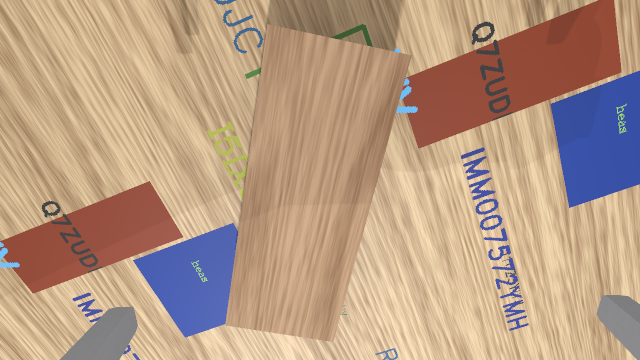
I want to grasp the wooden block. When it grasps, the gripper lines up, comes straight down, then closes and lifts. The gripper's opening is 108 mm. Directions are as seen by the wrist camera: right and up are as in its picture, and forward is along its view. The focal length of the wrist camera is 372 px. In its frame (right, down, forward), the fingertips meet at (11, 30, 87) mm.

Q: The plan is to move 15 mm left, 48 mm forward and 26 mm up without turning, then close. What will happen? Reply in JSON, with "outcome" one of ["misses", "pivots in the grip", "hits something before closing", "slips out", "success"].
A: {"outcome": "success"}

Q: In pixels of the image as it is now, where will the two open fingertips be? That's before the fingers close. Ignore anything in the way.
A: (158, 196) and (457, 189)

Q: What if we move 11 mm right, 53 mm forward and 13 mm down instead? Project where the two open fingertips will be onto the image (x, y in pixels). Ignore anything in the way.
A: (235, 298) and (523, 291)

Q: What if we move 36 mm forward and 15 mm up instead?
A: (190, 230) and (516, 222)

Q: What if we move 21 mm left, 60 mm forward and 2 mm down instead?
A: (157, 265) and (430, 258)

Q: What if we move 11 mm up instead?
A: (135, 266) and (599, 255)
